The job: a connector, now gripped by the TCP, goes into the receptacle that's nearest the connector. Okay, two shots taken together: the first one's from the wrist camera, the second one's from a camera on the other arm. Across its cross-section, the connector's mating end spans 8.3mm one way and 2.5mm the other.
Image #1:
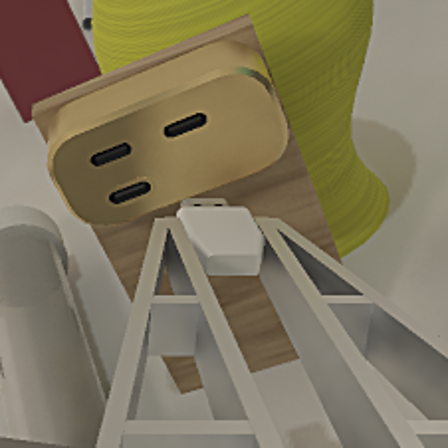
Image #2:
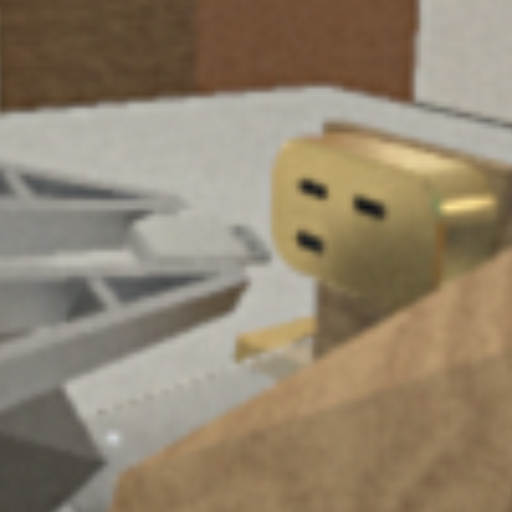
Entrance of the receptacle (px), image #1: (185, 125)
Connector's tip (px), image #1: (203, 204)
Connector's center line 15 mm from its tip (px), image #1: (221, 240)
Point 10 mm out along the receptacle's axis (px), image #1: (189, 151)
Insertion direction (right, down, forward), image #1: [0.06, -0.59, 0.81]
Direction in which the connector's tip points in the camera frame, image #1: [0.00, -0.44, 0.90]
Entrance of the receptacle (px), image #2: (369, 207)
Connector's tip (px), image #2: (257, 243)
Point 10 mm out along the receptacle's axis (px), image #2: (323, 214)
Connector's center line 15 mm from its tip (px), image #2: (187, 247)
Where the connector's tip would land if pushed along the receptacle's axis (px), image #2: (368, 226)
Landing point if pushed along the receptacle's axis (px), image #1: (191, 138)
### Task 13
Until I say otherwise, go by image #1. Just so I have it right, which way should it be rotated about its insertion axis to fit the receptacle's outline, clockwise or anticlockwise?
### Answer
Anticlockwise
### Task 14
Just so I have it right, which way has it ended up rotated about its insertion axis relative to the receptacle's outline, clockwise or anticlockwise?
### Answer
Clockwise
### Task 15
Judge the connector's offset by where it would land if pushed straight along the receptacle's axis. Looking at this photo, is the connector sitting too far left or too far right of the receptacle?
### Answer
It's sitting too far right.
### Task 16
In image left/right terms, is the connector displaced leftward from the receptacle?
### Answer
No
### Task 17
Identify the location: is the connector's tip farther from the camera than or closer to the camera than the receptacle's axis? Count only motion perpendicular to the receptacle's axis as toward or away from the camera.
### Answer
Farther
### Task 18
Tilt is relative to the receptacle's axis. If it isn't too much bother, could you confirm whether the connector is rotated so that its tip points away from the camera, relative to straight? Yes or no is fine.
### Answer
Yes
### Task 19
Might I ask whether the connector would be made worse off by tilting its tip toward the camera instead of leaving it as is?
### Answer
No
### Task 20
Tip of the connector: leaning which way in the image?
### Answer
Left
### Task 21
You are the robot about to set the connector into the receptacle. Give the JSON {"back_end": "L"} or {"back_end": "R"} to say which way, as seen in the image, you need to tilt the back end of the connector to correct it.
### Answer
{"back_end": "L"}
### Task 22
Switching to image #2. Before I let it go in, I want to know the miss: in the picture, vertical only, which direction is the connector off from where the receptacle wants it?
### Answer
Down
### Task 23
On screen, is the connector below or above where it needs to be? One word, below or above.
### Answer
below
